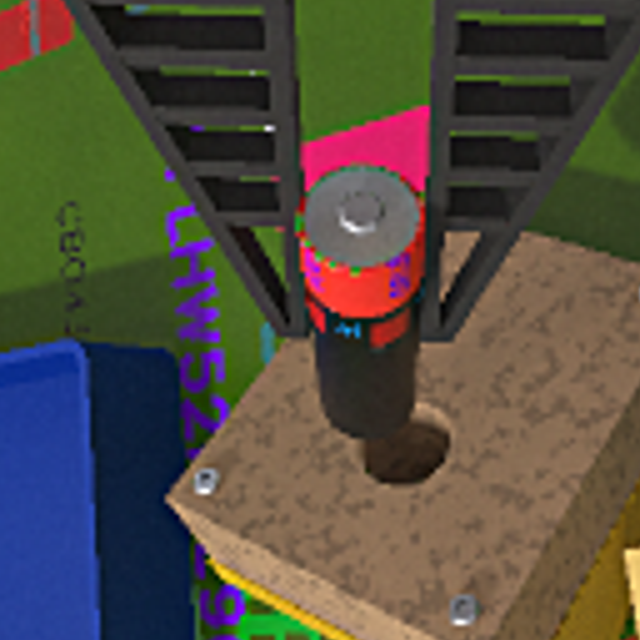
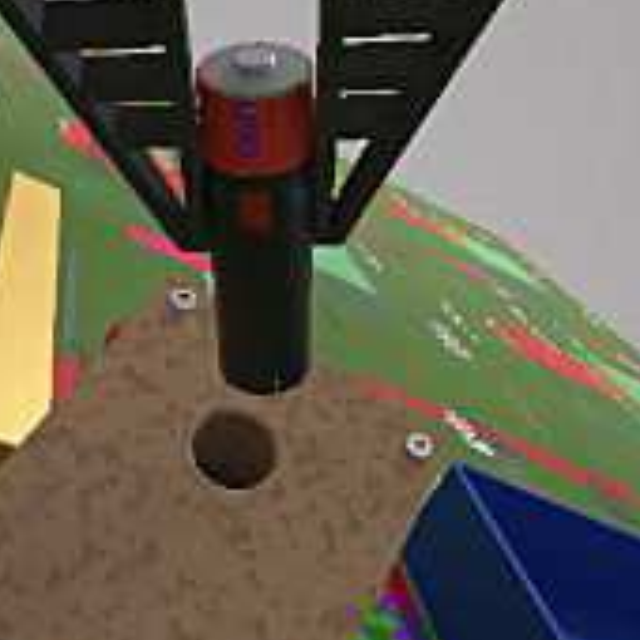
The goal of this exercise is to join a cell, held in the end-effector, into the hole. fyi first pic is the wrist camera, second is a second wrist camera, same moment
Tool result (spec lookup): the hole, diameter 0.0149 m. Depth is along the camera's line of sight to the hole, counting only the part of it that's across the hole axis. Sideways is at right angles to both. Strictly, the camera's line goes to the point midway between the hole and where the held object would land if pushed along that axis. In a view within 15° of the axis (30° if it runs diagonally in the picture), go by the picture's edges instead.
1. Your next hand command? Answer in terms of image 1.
Swing the cell's rear end 9° to the left and 17° away from the viewer, pivoting on its tip. Move the cell 2.1 mm to the right and 4.1 mm away from the viewer. Then guide it straight in.
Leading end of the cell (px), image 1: x=368, y=396
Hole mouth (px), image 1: x=405, y=443
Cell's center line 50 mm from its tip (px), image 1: x=361, y=215
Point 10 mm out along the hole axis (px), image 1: x=389, y=409
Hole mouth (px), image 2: x=234, y=448
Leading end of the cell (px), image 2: x=264, y=363
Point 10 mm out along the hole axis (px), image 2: x=248, y=421
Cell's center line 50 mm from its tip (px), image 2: x=254, y=66
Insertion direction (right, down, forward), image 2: [-0.21, 0.56, 0.81]
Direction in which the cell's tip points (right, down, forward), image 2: [0.05, 0.72, 0.69]
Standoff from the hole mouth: 20.3 mm
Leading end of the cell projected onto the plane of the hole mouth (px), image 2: x=236, y=425
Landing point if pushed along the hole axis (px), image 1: x=401, y=468
